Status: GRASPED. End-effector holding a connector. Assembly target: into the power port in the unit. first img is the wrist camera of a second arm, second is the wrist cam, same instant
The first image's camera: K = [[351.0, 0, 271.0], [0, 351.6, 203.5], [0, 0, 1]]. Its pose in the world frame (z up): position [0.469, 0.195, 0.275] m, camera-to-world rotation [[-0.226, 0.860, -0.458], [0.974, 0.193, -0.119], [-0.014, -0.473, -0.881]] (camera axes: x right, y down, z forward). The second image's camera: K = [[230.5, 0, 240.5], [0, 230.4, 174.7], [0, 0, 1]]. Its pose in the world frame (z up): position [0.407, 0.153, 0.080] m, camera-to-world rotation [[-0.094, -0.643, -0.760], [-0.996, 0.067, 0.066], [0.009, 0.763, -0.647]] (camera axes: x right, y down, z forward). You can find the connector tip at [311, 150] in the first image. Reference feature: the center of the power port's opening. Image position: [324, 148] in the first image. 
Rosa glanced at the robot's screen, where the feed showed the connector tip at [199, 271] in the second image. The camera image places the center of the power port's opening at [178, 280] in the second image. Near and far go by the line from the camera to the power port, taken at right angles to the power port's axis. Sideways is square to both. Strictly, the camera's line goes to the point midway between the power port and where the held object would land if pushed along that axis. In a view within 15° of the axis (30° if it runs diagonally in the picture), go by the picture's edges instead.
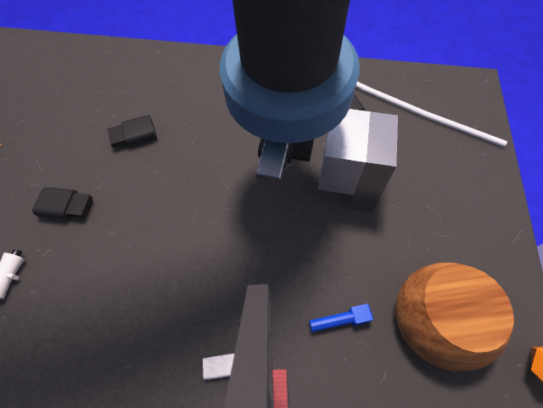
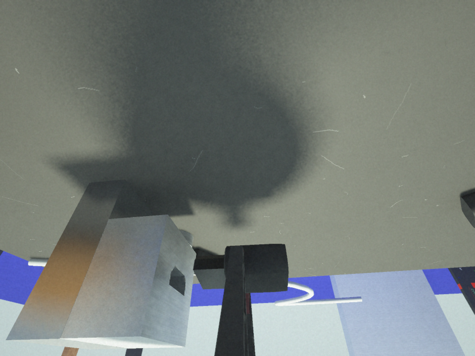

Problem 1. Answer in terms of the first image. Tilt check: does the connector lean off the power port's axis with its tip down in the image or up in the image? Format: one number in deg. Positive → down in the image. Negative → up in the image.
1.2
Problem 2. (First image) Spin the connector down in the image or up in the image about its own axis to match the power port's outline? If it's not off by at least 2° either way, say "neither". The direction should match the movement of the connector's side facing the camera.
Up
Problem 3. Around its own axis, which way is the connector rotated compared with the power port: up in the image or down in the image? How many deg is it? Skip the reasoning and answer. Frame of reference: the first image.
Down, 8.6°
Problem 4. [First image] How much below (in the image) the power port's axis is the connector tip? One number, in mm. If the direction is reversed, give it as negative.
2.7
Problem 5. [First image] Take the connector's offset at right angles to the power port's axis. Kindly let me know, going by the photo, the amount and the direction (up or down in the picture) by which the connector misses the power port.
Down, 2.7 mm
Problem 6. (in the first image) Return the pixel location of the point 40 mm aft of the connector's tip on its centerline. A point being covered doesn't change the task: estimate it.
[264, 142]
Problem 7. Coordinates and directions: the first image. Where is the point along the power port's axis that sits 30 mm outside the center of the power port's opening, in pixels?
[288, 143]
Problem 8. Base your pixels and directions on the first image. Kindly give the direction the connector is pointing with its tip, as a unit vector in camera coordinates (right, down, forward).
[0.98, 0.18, -0.11]
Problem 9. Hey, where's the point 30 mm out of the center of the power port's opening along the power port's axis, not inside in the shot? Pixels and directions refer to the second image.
[239, 277]
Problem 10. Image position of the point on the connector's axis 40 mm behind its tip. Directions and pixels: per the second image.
[281, 268]
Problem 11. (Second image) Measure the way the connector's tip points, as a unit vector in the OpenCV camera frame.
[-0.99, 0.07, 0.08]
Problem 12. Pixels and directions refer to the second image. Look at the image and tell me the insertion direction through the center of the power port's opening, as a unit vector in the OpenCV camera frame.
[-0.99, 0.09, 0.09]
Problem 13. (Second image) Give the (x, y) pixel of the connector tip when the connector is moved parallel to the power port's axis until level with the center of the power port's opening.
[179, 272]
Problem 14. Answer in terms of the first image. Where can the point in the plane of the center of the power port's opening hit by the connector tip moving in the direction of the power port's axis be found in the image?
[324, 152]
